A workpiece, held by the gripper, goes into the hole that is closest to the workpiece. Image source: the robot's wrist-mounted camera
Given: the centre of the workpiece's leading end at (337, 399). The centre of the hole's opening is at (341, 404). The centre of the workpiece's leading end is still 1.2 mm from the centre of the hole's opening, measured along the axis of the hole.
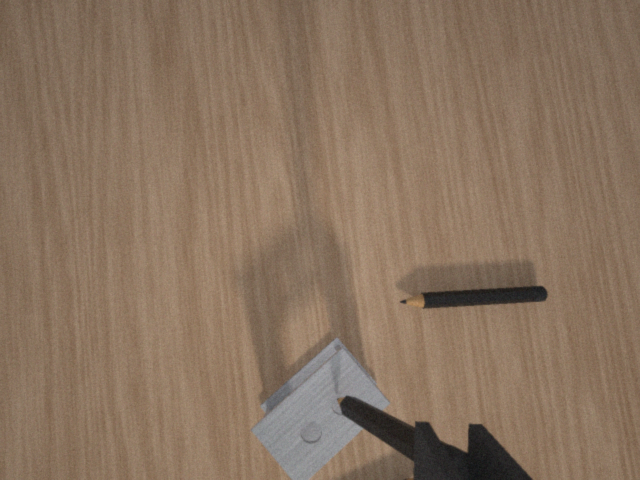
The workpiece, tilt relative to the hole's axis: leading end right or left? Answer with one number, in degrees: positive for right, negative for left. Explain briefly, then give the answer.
Leading end at (337, 399)
50 mm back along its center line: (391, 430)
If it were straight, that would be at (349, 444)
The difference has a component of 44.3 px right
At about 2.84 px/mm, that's 44.3 / 2.84 = 15.6 mm
Its tail end leans asin(15.6 / 50) = 18° that way, so its leading end points left
Answer: -18
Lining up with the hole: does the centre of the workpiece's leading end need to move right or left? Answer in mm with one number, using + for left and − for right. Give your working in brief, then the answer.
Leading end at (337, 399), hole at (341, 404)
Gap along the axis ≈ 1.2 mm
Pushed straight in, it lands at (337, 398)
Its miss has a component of 2.6 px left
Scale that way ≈ 2.06 px/mm
Offset = 2.6 / 2.06 = 1.3 mm
Answer: -1.3
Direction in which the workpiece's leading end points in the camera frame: [-0.34, 0.16, 0.93]
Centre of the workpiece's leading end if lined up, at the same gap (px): (342, 405)
